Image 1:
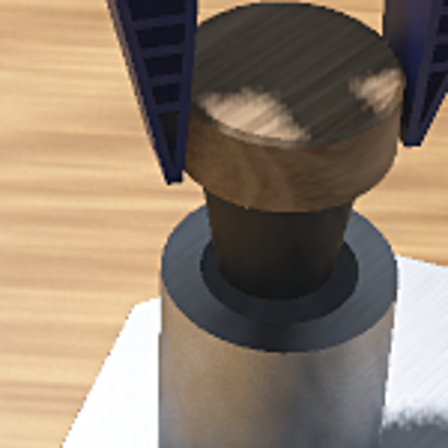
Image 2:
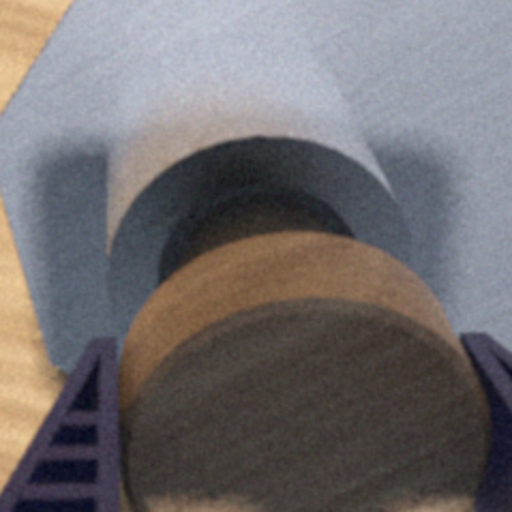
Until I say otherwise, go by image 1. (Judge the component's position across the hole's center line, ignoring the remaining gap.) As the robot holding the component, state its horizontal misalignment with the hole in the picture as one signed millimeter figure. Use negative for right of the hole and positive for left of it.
+0.9 mm
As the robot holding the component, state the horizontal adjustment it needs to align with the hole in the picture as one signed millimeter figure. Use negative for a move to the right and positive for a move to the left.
-0.9 mm
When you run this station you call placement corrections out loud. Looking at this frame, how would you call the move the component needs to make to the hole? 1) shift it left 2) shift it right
2
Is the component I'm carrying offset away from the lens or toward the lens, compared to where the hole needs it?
It's offset away from the lens.
